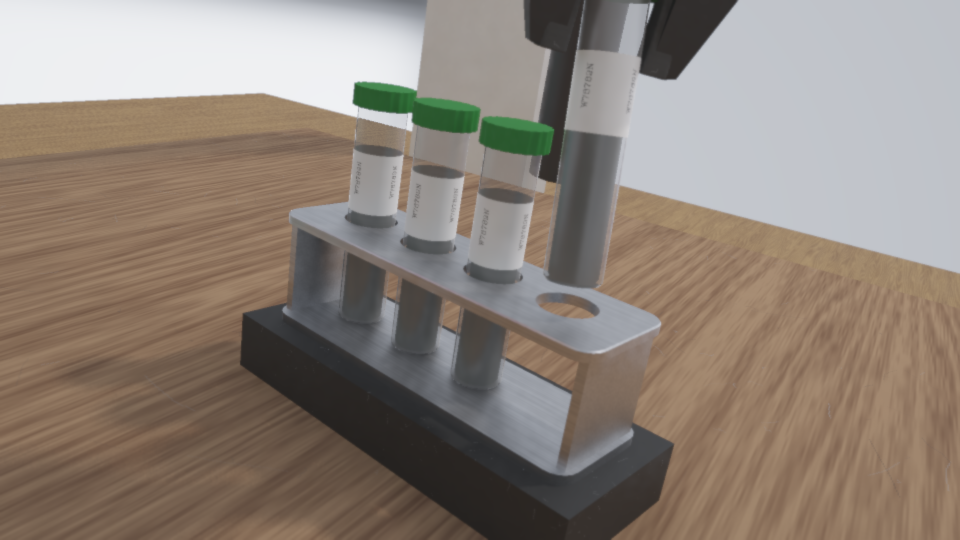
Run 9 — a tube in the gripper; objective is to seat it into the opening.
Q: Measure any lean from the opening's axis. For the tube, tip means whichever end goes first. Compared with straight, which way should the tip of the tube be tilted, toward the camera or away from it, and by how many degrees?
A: Away from the camera, 8°
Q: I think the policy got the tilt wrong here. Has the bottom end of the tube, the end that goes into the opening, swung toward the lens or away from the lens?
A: toward
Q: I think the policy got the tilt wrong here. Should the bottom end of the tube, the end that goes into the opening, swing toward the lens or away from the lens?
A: away
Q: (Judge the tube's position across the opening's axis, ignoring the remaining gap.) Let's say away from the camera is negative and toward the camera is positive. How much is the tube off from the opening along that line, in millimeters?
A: +3.9 mm
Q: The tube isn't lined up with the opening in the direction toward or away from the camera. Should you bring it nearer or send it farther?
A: Farther
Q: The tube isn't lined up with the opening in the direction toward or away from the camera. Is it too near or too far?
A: Too near
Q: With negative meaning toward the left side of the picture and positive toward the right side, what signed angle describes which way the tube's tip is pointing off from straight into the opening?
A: +2°
